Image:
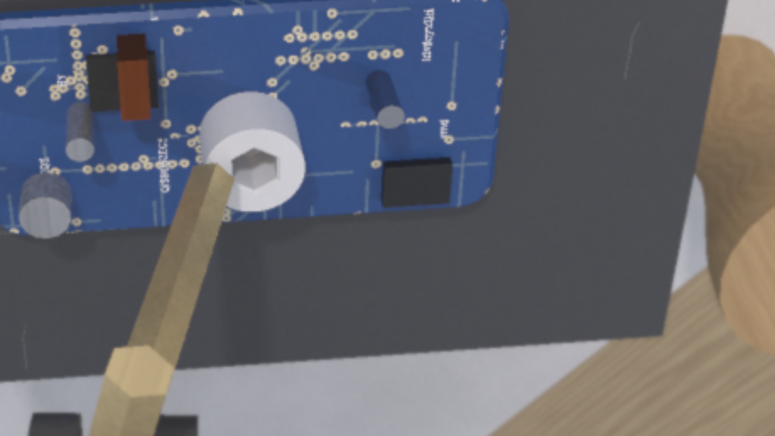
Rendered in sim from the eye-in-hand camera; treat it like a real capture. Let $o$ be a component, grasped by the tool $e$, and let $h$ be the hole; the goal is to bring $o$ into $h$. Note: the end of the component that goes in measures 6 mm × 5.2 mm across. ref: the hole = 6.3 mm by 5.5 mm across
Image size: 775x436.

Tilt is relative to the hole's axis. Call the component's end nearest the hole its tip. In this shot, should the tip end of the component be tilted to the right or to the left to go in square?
It should be tilted to the left.

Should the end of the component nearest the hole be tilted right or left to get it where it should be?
left

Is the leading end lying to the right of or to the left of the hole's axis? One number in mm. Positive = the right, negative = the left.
-5

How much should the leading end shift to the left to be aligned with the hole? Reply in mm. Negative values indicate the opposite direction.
-5

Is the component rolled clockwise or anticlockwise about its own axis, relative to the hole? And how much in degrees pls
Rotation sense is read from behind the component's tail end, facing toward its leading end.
Clockwise, 14.9°

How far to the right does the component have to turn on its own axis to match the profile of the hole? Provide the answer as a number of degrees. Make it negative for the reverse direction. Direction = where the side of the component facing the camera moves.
-14.9
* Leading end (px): [211, 179]
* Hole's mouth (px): [254, 171]
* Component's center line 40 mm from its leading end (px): [127, 425]
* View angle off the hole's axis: 36.4°
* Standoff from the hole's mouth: 1 mm
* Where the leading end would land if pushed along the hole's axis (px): [211, 176]
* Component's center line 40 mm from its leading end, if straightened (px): [243, 430]
